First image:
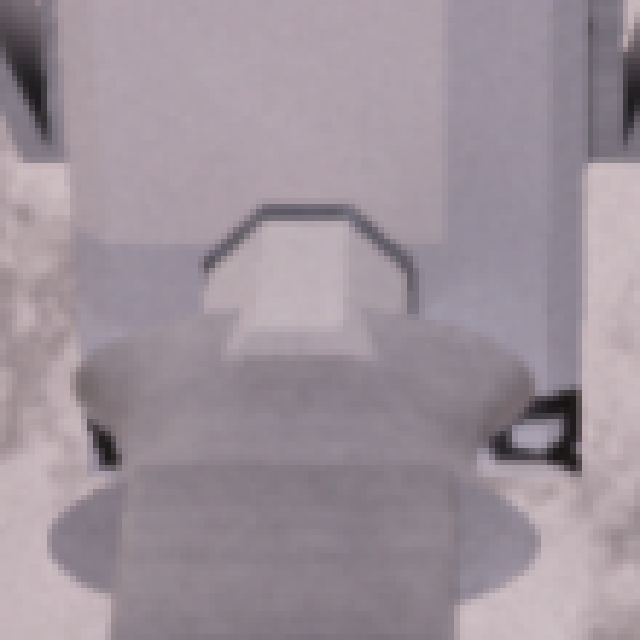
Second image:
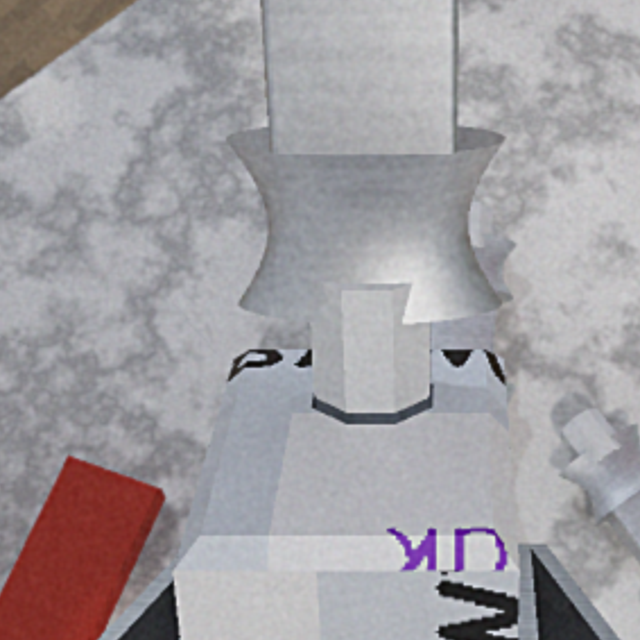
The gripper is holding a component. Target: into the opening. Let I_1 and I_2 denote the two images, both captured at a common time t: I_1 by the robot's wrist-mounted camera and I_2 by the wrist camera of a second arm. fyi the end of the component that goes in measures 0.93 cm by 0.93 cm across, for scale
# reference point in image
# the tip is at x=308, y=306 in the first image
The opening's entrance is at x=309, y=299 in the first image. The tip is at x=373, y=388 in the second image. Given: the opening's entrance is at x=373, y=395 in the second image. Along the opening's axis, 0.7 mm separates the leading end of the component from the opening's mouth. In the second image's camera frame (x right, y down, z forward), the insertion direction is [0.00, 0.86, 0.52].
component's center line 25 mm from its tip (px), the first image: x=290, y=599
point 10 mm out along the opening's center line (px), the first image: x=302, y=407
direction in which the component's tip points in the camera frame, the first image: [-0.01, -0.59, 0.81]
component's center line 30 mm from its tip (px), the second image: x=362, y=9
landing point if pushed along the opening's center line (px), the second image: x=373, y=395
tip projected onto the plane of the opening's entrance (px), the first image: x=309, y=299
